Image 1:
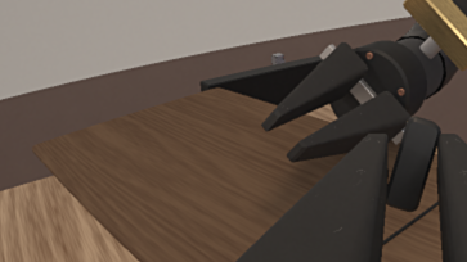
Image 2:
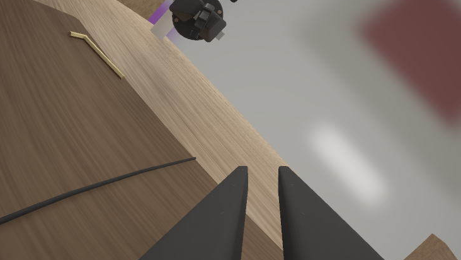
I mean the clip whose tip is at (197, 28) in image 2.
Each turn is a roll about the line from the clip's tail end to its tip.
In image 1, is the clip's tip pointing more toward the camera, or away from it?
Away
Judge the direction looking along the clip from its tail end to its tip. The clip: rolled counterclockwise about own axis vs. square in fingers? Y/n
No
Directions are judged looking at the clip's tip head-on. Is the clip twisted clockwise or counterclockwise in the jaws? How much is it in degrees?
Counterclockwise, 16°
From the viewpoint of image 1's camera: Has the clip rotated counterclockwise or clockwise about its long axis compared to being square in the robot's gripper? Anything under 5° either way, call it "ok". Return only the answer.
Clockwise
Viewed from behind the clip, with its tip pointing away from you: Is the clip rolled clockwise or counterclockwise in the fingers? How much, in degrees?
Clockwise, 16°
